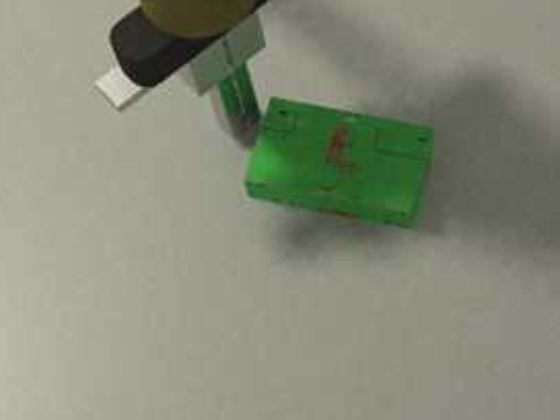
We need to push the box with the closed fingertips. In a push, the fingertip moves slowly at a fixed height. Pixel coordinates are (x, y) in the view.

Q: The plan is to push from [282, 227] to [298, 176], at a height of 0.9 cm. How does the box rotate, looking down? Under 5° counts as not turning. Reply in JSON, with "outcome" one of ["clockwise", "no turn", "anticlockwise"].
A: {"outcome": "clockwise"}
